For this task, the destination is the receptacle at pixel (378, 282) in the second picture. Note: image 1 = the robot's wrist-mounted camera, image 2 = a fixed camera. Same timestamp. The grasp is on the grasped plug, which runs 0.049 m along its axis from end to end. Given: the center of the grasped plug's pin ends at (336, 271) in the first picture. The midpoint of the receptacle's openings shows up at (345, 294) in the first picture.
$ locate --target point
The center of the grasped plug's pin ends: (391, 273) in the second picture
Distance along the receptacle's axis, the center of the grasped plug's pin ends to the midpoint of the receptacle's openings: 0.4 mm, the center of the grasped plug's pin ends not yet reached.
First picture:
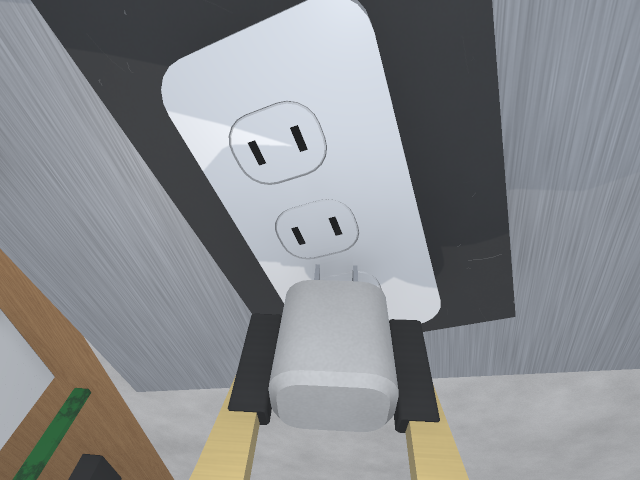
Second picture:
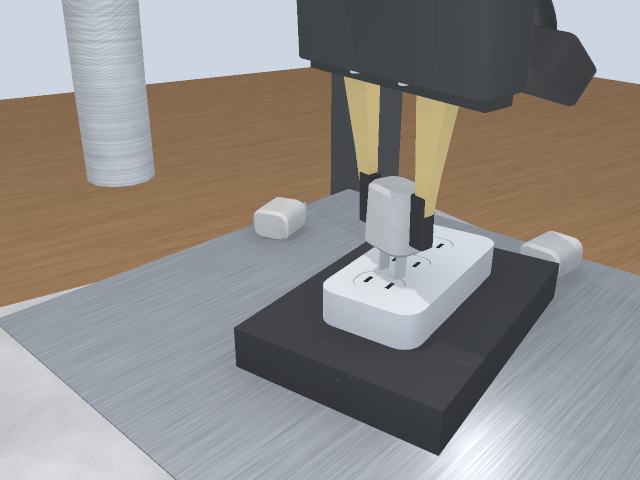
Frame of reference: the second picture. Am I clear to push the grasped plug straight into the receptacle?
No. Swing the grasped plug's tail end 2 deg left, pivoting on its tip. Turn it 20 deg counterclockwise, as seen from its tail end. Move the grasped plug 6 mm left and 11 mm to the near side. Then guide it straight in.
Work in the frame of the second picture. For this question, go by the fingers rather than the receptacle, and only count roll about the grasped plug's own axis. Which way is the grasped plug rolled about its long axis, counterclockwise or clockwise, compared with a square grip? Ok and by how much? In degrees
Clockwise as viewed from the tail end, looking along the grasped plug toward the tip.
0 deg
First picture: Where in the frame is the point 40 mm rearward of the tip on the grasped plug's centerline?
(333, 374)
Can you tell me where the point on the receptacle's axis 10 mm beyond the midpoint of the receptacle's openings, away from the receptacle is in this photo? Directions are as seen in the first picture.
(345, 315)
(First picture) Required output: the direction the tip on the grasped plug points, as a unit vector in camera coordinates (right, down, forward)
[0.06, -0.58, 0.81]
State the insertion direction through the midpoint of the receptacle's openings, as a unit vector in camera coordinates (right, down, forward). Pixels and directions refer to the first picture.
[0.08, -0.60, 0.79]
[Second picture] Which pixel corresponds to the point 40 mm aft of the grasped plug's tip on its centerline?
(398, 202)
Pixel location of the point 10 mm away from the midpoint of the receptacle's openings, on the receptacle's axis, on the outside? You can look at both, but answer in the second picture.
(379, 265)
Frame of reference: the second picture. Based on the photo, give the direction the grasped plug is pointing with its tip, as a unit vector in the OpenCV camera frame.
[-0.04, 0.91, 0.40]
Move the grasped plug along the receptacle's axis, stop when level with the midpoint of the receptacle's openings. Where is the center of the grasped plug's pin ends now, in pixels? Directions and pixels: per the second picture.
(391, 273)
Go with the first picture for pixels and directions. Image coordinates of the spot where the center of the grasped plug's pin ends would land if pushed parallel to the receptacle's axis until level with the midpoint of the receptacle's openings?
(336, 270)
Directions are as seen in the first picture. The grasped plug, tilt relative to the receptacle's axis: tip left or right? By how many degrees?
Left, 1 deg
